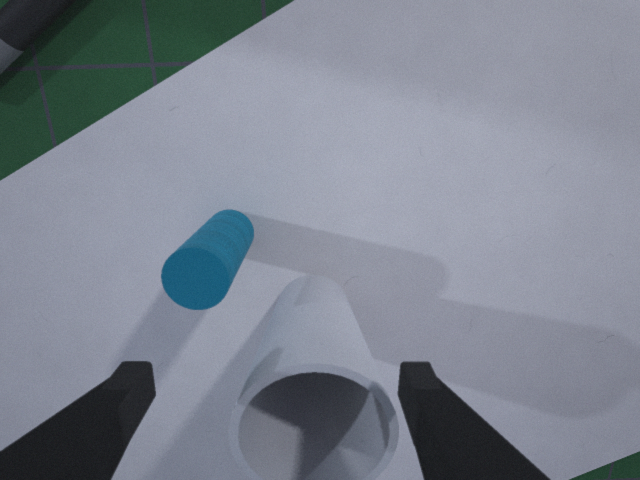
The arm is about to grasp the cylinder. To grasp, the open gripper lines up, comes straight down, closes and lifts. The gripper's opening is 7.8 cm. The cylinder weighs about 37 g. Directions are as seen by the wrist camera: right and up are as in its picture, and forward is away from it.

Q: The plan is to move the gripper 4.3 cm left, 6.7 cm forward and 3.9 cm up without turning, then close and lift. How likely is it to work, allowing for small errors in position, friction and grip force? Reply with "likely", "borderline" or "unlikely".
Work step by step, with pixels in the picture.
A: Open fingertips: (127, 249) and (285, 251)
Their height above the table: 3.3 cm
Way in: clear.
The fingers overlap it by 3.7 cm from their tips.
Width at the pads: 2.7 cm
Once gripped, the pads press on it head-on.
Weight: about 37 g
Center of mass: (216, 251), 0.0 cm horizontally from the middle of where it's gripped
The pads can hold that.
Answer: likely
